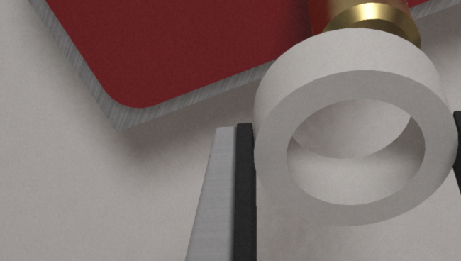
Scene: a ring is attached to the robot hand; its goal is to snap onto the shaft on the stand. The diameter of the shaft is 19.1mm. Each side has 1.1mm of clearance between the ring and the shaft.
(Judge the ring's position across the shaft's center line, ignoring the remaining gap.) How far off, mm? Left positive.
5.7 mm
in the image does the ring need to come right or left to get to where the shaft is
right
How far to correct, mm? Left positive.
-5.7 mm
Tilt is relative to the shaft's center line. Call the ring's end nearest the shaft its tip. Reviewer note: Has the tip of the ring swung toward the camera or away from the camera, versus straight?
The tip has swung 4° toward the camera.
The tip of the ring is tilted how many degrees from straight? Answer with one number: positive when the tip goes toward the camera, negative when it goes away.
+4°
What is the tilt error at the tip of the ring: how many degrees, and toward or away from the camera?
4° toward the camera
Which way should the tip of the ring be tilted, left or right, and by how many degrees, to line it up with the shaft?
Left, 2 degrees
